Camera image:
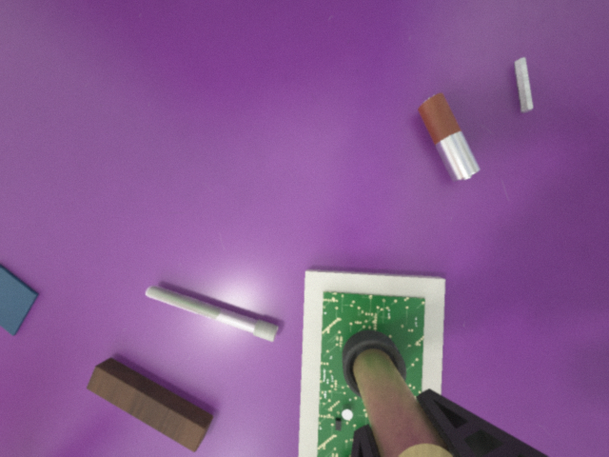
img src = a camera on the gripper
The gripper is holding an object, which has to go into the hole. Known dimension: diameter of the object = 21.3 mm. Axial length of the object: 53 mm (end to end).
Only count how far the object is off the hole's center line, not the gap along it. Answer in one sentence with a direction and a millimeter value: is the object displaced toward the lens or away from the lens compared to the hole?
It is displaced 2.3 mm toward the lens.

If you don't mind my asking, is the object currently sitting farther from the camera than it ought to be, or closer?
closer

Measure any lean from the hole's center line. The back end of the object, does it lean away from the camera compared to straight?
Yes

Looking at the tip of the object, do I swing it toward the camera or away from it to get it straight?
Away

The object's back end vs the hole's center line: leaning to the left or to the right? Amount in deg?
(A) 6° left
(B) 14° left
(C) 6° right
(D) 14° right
C

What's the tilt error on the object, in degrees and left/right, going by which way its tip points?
6° left

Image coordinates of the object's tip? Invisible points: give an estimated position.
(373, 368)

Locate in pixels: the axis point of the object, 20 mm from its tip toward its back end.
(386, 396)

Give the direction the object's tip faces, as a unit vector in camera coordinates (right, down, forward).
[0.00, 0.00, 1.00]

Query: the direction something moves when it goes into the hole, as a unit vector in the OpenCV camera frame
[0.10, 0.00, 0.99]

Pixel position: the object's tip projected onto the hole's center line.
(374, 372)

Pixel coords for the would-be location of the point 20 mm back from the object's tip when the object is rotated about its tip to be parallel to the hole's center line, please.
(381, 395)

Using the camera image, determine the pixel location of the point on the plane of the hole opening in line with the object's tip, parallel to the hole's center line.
(372, 367)
